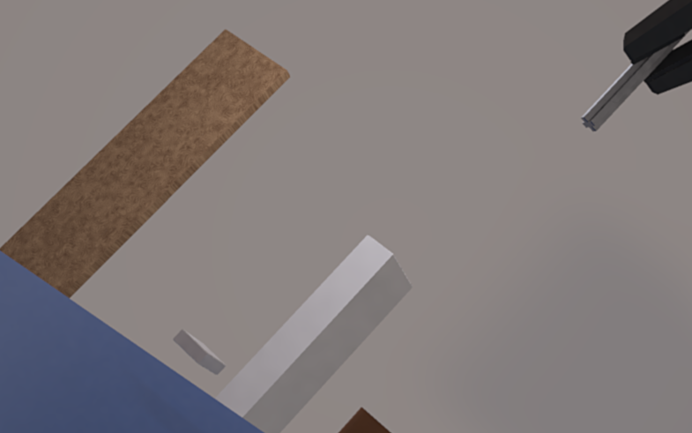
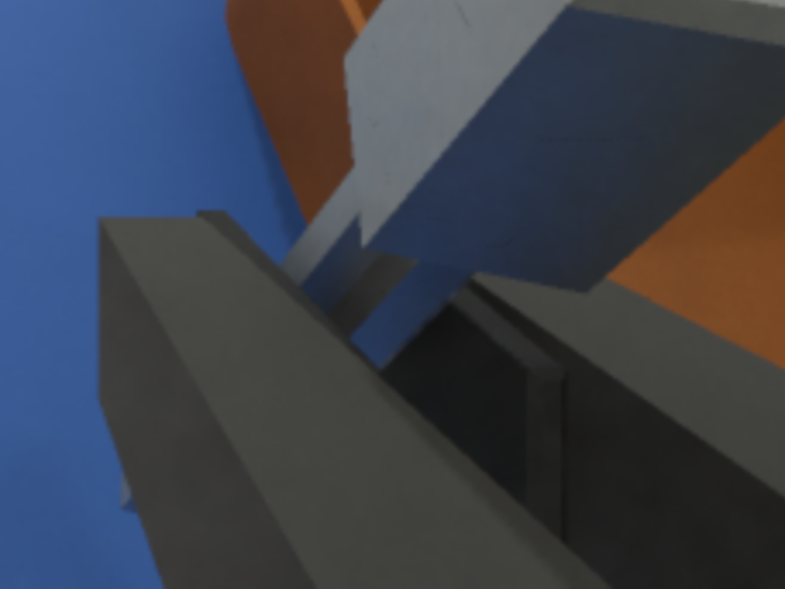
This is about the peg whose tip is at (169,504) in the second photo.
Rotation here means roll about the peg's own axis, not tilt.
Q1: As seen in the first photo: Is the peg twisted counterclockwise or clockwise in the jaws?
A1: Counterclockwise
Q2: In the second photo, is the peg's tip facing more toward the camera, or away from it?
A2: Away
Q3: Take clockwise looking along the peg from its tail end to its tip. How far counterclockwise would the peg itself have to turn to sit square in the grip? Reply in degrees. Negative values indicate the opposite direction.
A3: 12
